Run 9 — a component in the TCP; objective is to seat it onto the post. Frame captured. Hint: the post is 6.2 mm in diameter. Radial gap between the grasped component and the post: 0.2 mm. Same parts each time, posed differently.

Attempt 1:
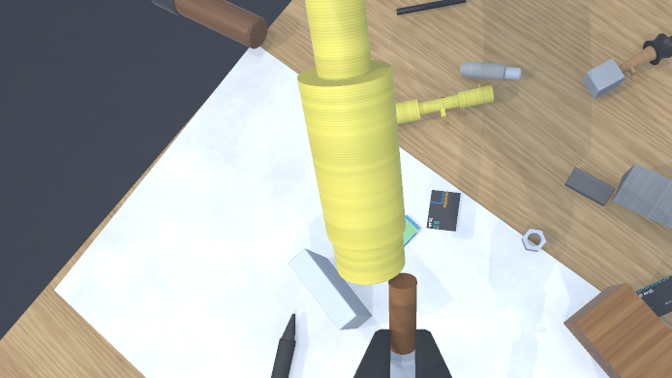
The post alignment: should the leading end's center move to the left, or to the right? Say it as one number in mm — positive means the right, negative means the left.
+6.8

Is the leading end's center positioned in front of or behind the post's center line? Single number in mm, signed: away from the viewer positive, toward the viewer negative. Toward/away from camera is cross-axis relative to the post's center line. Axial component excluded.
+4.8

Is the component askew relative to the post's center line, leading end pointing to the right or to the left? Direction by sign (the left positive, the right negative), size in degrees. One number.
-4.4

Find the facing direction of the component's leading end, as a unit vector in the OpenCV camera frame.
[0.08, 0.83, 0.56]

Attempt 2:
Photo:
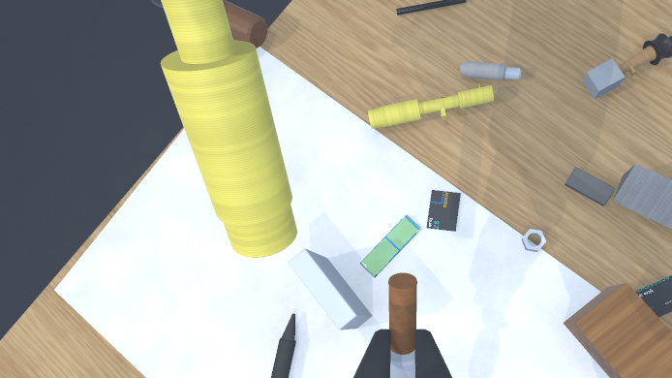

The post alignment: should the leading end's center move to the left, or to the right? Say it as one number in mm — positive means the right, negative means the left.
+29.7

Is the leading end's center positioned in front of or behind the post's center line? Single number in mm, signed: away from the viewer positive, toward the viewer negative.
+17.5

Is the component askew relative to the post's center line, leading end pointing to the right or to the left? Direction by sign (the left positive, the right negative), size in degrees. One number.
-5.2

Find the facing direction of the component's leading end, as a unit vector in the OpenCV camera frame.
[0.07, 0.78, 0.62]
